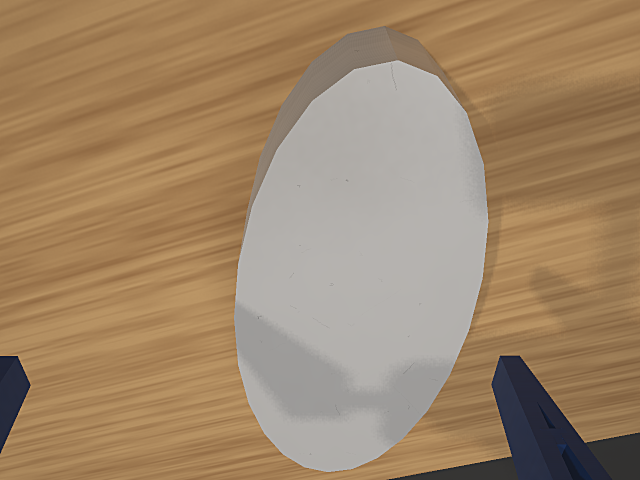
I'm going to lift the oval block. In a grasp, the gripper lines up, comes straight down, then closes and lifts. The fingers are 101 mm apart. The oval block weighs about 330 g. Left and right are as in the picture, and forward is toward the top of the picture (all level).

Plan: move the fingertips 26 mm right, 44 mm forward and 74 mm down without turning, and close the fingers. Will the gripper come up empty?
Yes
